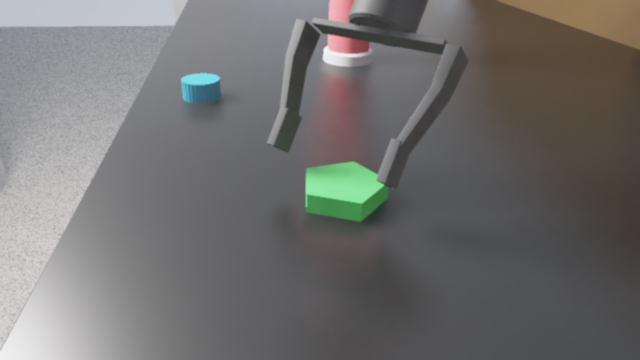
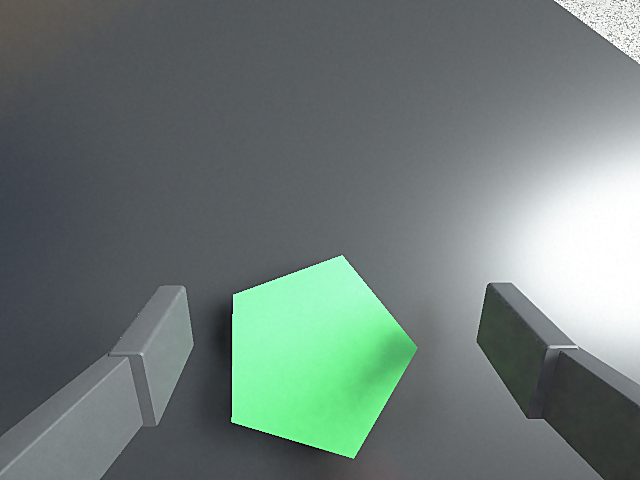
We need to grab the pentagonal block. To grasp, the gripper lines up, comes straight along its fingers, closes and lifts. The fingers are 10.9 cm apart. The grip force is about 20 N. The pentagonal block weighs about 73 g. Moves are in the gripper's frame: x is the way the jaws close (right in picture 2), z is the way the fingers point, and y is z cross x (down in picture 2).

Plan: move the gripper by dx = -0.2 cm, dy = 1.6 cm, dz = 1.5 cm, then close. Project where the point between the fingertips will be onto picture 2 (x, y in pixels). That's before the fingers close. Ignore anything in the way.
(329, 328)

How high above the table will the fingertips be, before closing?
1.7 cm

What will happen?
It's held firmly, and lifts cleanly.
